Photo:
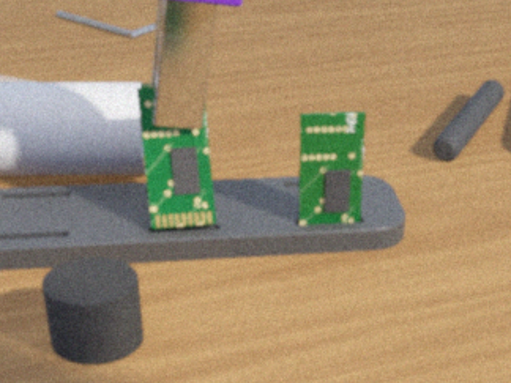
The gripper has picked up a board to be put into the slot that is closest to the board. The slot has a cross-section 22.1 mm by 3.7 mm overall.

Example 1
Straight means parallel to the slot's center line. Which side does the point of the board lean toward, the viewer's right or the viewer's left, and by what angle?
The viewer's right, 2°
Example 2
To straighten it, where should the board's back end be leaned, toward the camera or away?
It should be leaned toward the camera.
